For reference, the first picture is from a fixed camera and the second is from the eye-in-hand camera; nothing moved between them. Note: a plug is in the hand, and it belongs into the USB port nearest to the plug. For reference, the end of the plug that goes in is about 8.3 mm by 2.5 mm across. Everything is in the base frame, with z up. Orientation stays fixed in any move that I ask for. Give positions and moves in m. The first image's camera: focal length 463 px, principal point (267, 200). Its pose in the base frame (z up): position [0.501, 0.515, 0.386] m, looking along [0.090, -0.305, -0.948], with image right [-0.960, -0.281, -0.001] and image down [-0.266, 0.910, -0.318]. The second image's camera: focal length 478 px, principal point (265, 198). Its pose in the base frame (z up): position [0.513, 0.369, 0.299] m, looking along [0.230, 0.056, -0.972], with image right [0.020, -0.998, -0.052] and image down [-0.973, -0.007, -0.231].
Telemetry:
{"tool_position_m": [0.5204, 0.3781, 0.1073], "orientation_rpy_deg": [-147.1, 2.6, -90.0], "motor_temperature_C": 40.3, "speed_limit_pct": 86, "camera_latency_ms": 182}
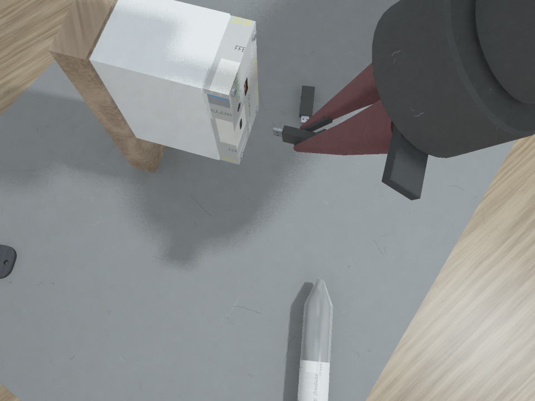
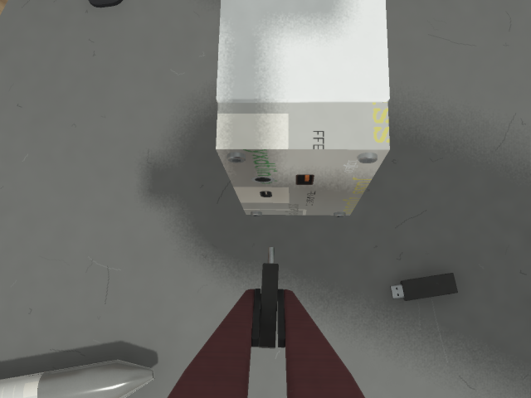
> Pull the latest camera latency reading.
182 ms
